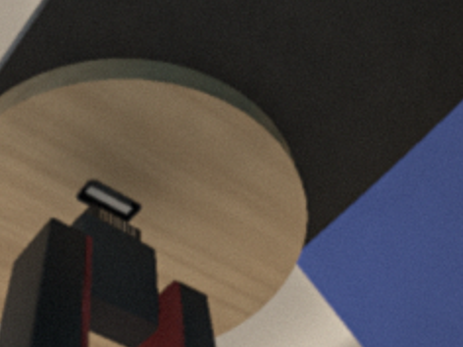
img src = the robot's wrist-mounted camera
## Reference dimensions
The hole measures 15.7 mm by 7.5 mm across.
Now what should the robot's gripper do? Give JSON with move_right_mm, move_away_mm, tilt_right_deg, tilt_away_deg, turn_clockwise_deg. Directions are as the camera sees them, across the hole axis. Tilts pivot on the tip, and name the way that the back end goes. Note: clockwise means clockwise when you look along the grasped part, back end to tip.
{"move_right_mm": 0.0, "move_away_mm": 0.0, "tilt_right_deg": 0, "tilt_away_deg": 0, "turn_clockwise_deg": 0}
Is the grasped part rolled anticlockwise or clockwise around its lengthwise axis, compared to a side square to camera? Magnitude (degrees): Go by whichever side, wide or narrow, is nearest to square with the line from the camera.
34 degrees clockwise
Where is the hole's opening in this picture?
[109, 202]
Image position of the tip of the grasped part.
[108, 225]
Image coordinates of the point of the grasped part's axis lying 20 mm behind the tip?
[108, 285]
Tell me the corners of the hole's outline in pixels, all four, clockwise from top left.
[91, 178], [142, 206], [125, 224], [74, 197]
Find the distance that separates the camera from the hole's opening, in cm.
17.6 cm
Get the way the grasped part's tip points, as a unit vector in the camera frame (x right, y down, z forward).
[0.00, -0.63, 0.78]
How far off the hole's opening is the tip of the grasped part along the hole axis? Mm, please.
9.1 mm
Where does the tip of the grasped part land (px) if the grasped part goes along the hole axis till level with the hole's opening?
[108, 202]
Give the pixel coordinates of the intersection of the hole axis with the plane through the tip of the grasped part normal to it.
[109, 226]
